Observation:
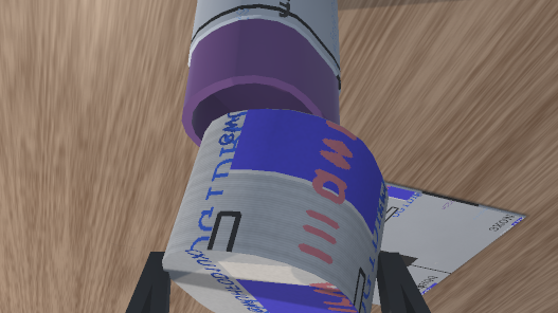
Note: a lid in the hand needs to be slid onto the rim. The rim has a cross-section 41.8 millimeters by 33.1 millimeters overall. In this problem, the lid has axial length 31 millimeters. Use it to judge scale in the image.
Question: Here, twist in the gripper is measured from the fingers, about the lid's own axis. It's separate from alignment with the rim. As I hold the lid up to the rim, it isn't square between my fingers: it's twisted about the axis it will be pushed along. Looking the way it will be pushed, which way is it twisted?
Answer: Counterclockwise
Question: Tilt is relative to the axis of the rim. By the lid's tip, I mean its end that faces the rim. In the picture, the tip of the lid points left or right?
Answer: right
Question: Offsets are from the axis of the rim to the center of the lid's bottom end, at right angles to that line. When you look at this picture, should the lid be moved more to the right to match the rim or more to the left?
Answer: left
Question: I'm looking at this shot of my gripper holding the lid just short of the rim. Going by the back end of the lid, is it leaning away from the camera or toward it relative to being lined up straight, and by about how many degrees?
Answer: Away from the camera, 6.8°
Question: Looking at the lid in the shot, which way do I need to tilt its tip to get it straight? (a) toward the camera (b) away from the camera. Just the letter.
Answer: b
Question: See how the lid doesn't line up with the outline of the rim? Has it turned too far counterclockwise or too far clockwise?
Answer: clockwise
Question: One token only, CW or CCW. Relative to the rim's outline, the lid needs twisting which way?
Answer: CCW
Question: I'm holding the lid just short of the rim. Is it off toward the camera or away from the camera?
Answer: It's off toward the camera.
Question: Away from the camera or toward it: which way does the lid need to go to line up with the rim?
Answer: away
